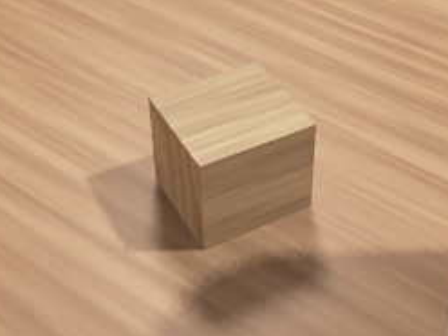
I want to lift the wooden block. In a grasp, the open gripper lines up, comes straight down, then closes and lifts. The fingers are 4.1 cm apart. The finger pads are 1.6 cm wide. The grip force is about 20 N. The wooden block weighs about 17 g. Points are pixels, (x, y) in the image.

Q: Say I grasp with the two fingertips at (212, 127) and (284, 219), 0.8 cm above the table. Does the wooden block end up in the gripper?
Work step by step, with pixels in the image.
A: Way in: clear.
The fingers overlap it by 2.1 cm from their tips.
Width at the pads: 2.9 cm
Once gripped, the pads press on it head-on.
Weight: about 17 g
Center of mass: (231, 152), 0.3 cm horizontally from the middle of where it's gripped
The pads can hold that.
Answer: Yes.
